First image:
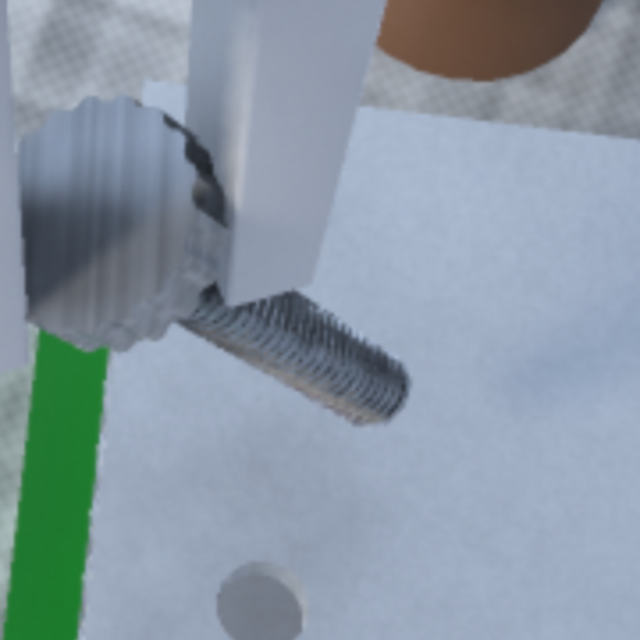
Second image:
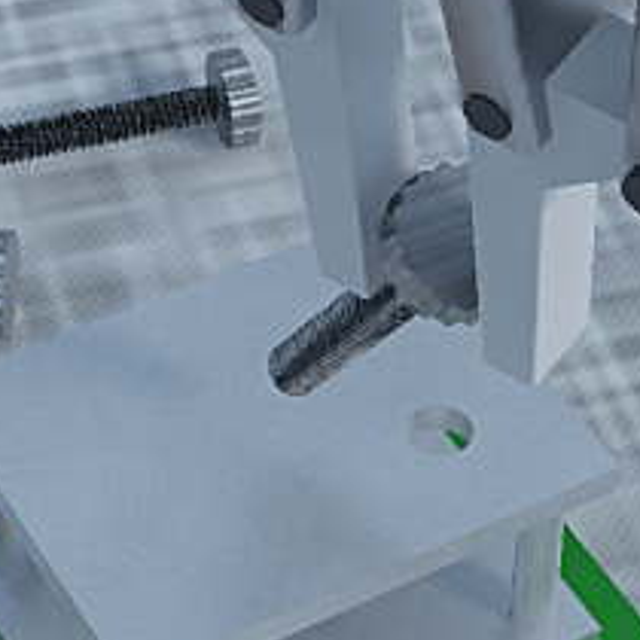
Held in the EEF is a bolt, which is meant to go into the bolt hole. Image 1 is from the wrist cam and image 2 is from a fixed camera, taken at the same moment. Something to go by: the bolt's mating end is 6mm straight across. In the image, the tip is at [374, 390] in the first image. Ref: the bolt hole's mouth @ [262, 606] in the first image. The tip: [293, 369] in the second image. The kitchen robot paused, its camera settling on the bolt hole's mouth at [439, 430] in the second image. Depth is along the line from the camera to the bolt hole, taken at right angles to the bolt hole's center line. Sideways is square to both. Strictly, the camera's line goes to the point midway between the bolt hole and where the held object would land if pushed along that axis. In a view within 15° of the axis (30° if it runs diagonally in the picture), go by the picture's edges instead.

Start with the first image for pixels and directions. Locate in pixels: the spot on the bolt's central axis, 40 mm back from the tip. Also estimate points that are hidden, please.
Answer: [105, 224]

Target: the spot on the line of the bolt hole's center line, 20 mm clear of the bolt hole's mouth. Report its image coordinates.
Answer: [297, 529]

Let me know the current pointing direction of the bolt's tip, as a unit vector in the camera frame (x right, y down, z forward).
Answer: [0.50, 0.13, 0.86]

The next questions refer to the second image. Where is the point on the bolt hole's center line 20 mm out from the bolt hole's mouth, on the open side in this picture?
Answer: [447, 294]

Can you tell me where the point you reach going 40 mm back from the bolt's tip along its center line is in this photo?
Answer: [458, 243]

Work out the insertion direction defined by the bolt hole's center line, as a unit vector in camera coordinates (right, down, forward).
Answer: [-0.08, 0.74, 0.67]

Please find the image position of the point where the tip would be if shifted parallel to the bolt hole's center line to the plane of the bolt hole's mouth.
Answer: [292, 444]

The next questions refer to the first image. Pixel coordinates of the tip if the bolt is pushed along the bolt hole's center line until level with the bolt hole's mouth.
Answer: [351, 440]

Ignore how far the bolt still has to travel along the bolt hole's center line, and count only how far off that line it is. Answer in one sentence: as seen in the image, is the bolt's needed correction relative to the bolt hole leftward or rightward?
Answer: Its needed correction is leftward.

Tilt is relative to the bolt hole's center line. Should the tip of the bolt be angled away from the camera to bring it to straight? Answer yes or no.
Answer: no

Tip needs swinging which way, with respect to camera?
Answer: Toward the camera.

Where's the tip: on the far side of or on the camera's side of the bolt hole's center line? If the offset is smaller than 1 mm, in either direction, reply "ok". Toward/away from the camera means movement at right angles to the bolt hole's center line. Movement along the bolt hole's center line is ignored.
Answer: far side

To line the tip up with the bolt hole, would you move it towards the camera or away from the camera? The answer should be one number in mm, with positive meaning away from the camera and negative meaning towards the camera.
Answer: -15.3

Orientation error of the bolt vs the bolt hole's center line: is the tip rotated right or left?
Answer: right

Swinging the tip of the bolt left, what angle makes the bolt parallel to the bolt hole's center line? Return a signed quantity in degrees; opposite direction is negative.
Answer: +28
